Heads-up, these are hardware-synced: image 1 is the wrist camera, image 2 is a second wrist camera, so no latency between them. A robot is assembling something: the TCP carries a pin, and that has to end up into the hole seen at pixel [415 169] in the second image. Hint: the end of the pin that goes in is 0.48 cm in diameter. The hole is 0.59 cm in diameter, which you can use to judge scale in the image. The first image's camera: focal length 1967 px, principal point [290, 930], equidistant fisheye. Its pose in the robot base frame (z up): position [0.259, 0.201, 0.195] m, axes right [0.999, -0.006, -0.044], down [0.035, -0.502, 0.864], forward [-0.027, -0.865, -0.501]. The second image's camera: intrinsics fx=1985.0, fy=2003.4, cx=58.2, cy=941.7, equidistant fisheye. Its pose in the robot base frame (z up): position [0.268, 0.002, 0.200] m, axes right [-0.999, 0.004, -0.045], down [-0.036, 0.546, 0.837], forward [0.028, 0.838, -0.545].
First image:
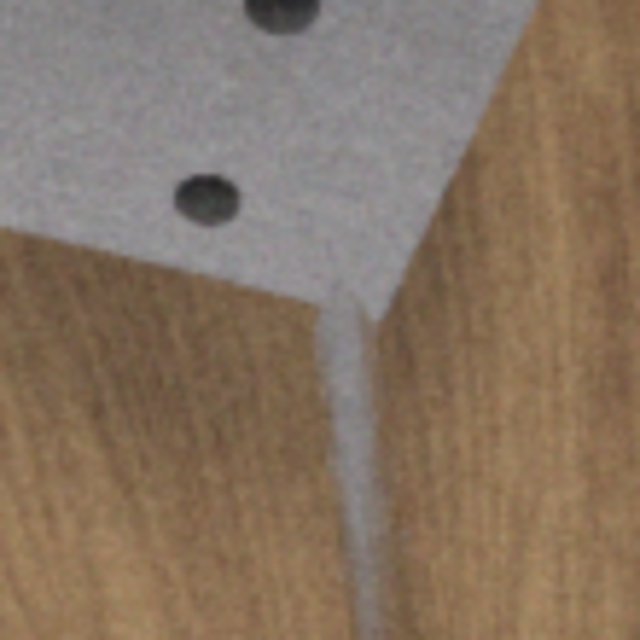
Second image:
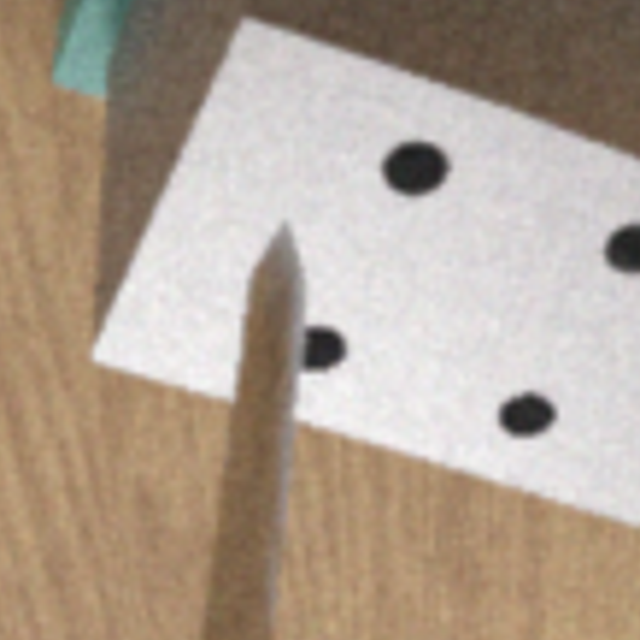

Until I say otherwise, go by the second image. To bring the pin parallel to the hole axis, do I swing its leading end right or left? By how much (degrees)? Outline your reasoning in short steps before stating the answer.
Leading end at [284, 222]
30 mm back along its center line: [251, 518]
If it were straight, that would be at [299, 488]
The difference has a component of 52.9 px left
At about 14.67 px/mm, that's 52.9 / 14.67 = 3.6 mm
Its back end leans asin(3.6 / 30) = 7° that way, so its leading end points right
So: Left, 7°
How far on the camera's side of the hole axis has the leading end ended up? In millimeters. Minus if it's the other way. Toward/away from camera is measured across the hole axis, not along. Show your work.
The second image: leading end at [284, 222], hole at [415, 169]
The first image: leading end at [337, 278], hole at [207, 200]
Let g be the gap along the axis, d the offset away from the second image's camera, and s the offset to the right in the second image
s ≈ -10.9 mm
In the second image it looks 2.8 mm out along the axis: 0.58 g + 0.82 d + 0.05 s = 2.8
In the first image it looks 5.1 mm out along the axis: 0.63 g - 0.74 d + 0.24 s = 5.1
Solving: g = 9.3 mm, d = -2.5 mm
So: 2.5
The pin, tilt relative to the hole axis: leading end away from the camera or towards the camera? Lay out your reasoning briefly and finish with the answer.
If it were straight, the pin would be seen about 36° from end-on
It's seen about 42° from end-on
Its back end leans 42 - 36 = 6° away from the camera, so its leading end points towards the camera
So: Towards
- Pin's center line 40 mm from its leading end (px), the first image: [382, 620]
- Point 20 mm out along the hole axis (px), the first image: [189, 360]
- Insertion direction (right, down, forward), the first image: [0.04, -0.86, 0.50]
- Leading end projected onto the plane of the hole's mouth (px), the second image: [280, 156]
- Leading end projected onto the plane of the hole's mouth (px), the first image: [340, 207]
